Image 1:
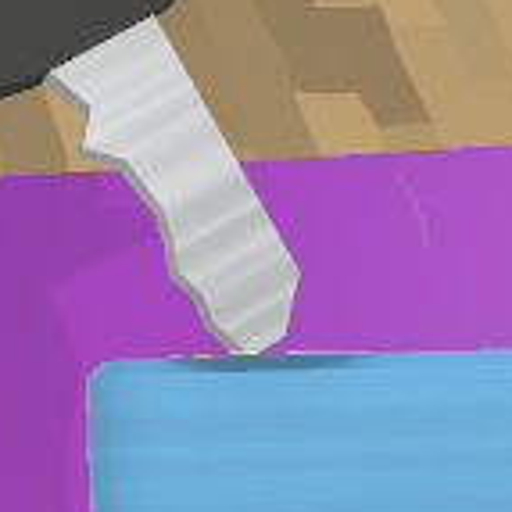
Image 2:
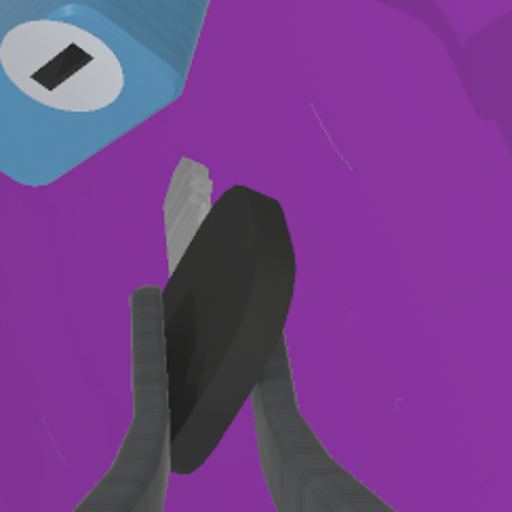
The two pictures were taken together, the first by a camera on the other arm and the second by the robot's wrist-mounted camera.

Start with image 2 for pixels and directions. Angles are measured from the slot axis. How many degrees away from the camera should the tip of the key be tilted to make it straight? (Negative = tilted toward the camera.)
-28°

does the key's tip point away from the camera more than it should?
yes

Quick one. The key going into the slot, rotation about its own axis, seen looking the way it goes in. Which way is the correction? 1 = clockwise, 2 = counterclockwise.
1

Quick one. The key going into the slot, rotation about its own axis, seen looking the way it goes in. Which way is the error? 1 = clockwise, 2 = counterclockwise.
2

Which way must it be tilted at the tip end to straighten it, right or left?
right

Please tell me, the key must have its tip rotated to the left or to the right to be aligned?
To the right.

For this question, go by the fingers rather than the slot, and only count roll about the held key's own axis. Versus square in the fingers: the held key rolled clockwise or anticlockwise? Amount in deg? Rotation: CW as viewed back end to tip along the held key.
clockwise, 27 deg

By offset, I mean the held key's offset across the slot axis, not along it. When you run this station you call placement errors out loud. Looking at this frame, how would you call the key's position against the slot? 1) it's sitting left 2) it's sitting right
2

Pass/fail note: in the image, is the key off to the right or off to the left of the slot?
Off to the right

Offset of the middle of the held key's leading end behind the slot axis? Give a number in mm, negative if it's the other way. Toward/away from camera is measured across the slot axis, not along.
+8

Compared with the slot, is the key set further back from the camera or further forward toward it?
Further back

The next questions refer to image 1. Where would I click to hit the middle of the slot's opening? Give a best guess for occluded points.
(267, 360)

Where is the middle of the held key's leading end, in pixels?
(263, 348)

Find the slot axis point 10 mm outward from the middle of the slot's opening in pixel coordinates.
(261, 170)

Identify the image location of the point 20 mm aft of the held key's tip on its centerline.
(99, 62)

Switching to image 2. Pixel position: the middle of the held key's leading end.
(188, 169)

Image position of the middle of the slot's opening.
(61, 67)

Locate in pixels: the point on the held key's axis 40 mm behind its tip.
(215, 370)

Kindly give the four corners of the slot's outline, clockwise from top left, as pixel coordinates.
(29, 76), (73, 42), (94, 58), (50, 91)

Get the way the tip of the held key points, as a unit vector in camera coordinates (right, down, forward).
[-0.06, -0.44, 0.90]

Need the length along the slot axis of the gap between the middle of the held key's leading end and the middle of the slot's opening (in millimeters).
2 mm

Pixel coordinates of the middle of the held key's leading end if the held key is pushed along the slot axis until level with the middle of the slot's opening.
(190, 159)

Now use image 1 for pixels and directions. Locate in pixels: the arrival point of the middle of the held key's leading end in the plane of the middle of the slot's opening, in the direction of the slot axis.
(264, 374)

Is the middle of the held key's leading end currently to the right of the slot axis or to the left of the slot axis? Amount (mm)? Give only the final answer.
0 mm

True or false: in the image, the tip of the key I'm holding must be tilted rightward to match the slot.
False

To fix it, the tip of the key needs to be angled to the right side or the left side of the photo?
It needs to be angled to the left side.
